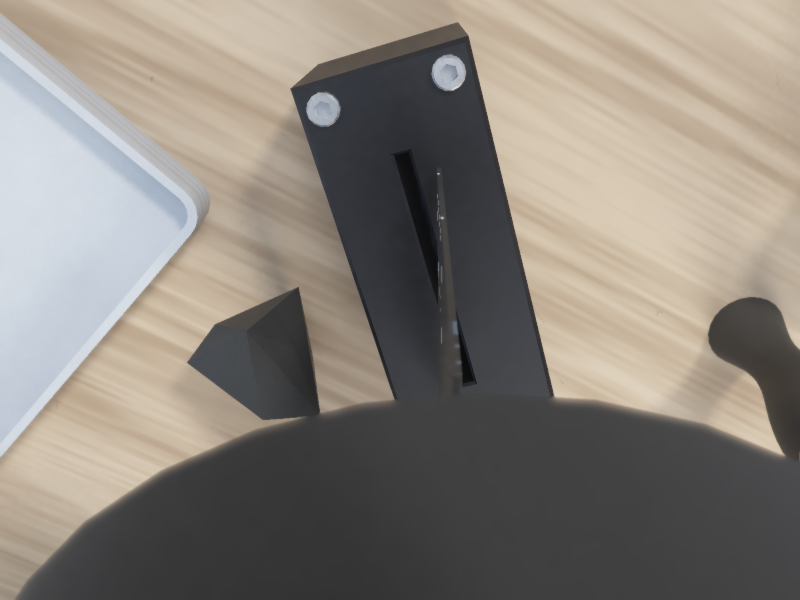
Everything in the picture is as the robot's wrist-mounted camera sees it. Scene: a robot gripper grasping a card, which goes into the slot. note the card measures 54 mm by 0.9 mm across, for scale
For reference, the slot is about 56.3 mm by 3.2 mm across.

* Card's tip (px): [440, 289]
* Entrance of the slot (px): [436, 276]
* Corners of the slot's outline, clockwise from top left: [394, 156], [408, 152], [474, 382], [460, 385]
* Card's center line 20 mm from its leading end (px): [442, 329]
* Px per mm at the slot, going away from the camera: 4.2
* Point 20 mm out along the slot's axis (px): [438, 314]
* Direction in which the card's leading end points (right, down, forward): [0.02, -0.40, 0.92]
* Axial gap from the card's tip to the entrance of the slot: 3.0 mm
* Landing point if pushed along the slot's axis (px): [439, 284]
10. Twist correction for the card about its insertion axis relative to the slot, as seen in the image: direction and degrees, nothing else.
counterclockwise 14°
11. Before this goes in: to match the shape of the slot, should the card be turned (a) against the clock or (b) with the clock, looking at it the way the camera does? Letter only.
a
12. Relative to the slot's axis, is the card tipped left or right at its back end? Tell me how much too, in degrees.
0°
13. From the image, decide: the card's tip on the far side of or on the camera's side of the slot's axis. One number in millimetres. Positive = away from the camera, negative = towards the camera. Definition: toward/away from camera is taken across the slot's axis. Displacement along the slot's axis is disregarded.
1.9
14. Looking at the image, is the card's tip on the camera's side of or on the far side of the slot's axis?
Far side
